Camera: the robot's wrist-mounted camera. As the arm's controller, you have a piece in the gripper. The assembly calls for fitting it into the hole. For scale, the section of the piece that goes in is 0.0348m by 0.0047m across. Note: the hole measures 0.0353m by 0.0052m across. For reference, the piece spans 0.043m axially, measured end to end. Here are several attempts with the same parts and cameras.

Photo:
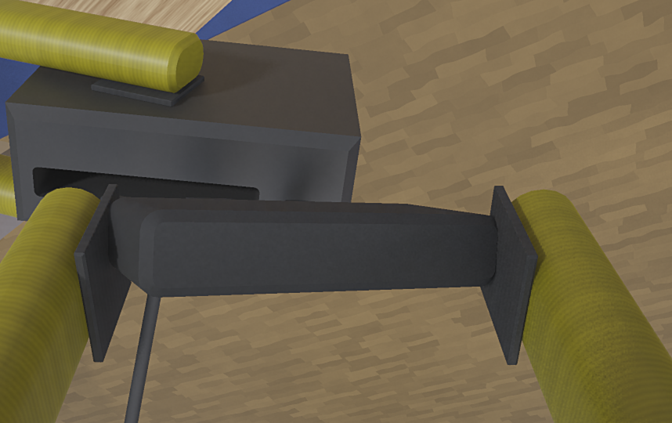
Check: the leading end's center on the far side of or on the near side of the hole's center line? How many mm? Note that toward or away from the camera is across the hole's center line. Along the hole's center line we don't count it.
4 mm to the near side

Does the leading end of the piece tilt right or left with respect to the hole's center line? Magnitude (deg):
16° left

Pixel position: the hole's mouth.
(146, 192)

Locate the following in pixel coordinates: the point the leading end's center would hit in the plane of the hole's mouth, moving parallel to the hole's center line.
(212, 190)

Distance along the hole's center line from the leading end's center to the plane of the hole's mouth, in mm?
7 mm

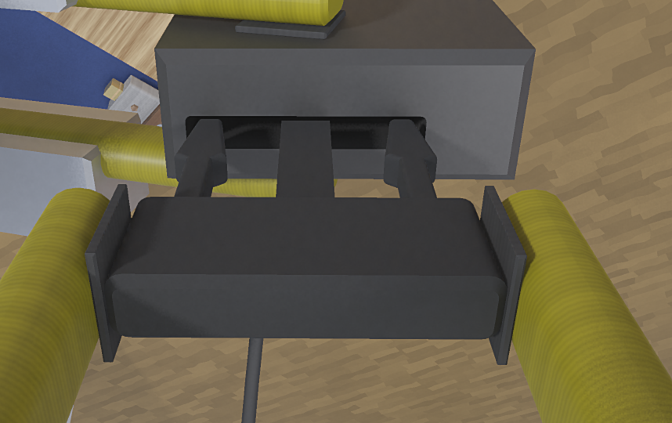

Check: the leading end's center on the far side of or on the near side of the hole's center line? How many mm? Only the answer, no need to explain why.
0 mm

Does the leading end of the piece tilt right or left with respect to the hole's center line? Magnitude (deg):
0°

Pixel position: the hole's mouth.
(305, 132)

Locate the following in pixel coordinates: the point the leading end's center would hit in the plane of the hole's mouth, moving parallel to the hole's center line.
(305, 132)

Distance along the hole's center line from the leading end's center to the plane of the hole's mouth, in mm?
1 mm

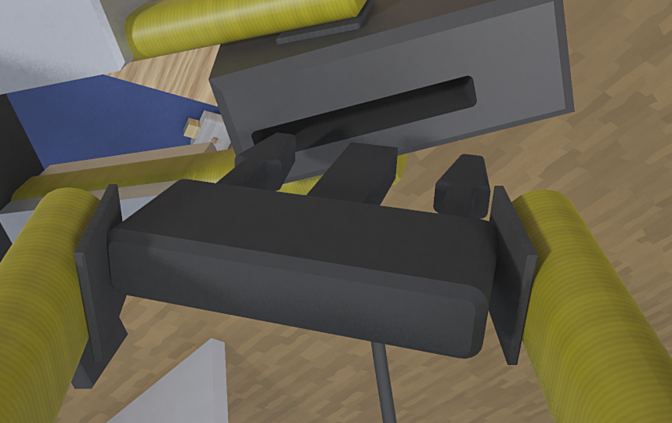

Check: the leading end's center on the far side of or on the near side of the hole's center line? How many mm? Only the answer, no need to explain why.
3 mm to the far side

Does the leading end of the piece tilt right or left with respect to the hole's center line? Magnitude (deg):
16° right

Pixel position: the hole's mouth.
(362, 119)

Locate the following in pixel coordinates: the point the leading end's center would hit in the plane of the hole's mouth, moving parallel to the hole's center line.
(369, 133)

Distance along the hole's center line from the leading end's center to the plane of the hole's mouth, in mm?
9 mm

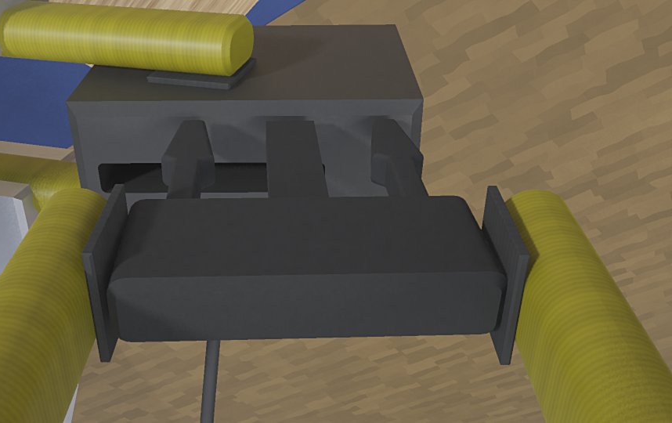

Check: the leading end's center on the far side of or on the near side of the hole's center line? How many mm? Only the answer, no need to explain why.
11 mm to the near side

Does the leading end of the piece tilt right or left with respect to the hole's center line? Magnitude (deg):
4° left

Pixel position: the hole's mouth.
(211, 177)

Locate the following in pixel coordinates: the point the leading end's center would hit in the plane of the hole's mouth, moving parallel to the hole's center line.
(289, 126)

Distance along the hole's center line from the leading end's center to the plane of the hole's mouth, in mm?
3 mm
